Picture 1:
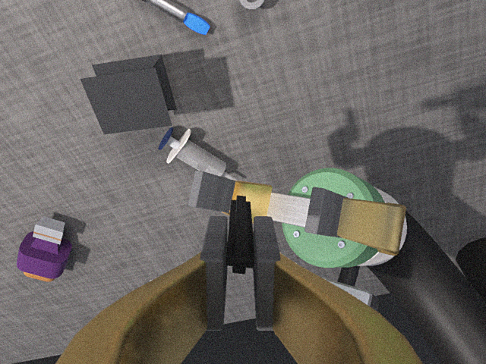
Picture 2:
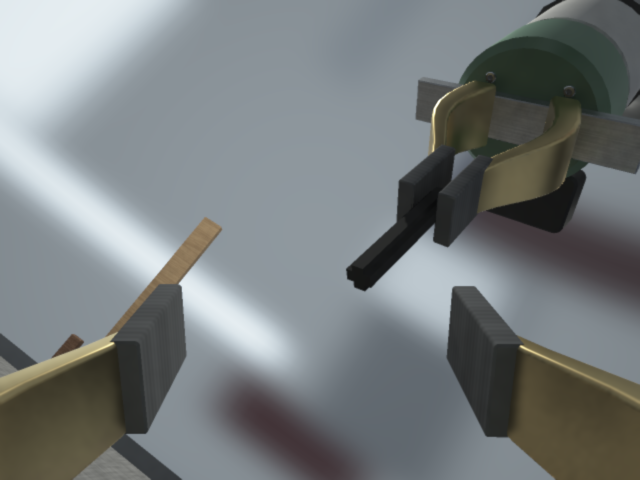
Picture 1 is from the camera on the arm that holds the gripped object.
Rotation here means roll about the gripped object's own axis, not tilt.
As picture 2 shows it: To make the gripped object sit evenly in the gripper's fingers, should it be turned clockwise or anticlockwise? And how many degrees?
6° clockwise
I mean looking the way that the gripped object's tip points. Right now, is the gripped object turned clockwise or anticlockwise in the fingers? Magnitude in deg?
6° clockwise
